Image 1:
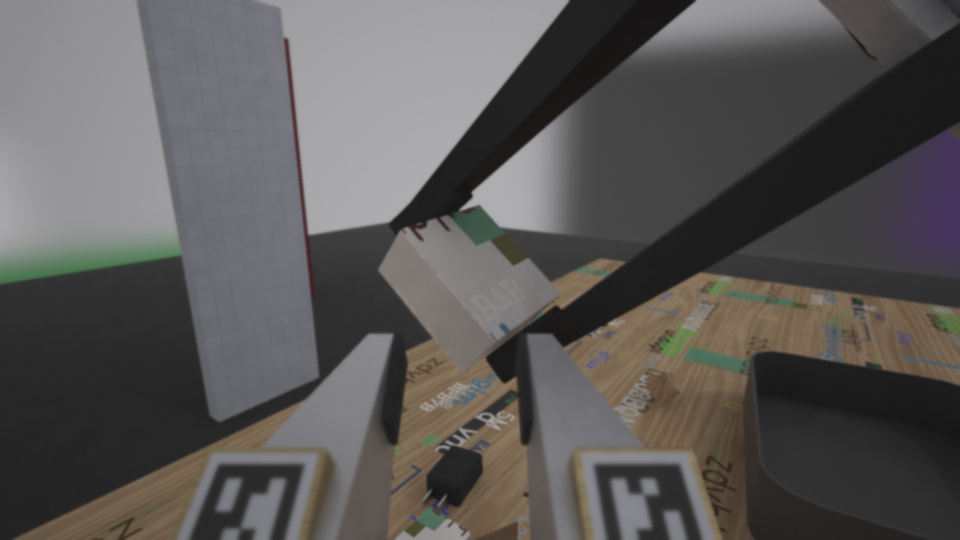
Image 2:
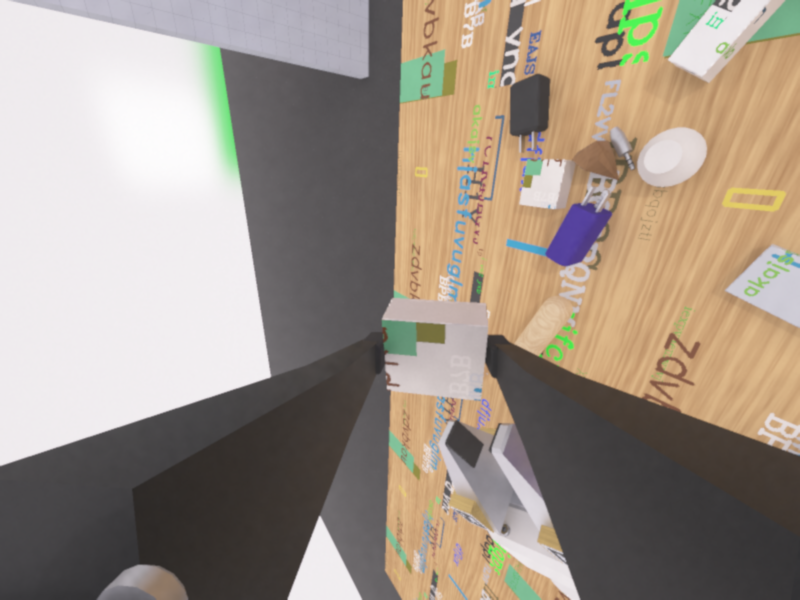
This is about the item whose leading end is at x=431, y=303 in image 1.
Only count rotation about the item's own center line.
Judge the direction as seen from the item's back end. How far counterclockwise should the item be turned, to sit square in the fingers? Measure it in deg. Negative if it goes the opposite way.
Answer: 5.8
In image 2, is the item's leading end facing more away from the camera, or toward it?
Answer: away
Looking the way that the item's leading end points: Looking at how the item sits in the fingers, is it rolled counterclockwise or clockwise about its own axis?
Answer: clockwise
